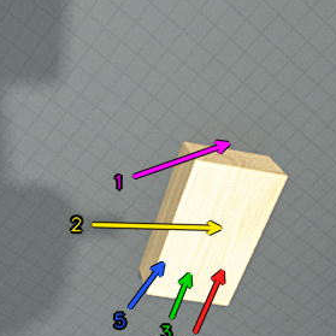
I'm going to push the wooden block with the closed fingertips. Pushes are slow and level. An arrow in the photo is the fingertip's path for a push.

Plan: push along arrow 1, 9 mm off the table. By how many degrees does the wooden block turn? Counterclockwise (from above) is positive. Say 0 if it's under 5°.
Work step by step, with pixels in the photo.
The push goes from (134, 176) to (227, 144).
In the photo, it goes mostly right.
The center of mass is at (206, 226).
The push's line passes above the center of mass.
Pushing right, above the center of mass, turns it clockwise.
Answer: -27
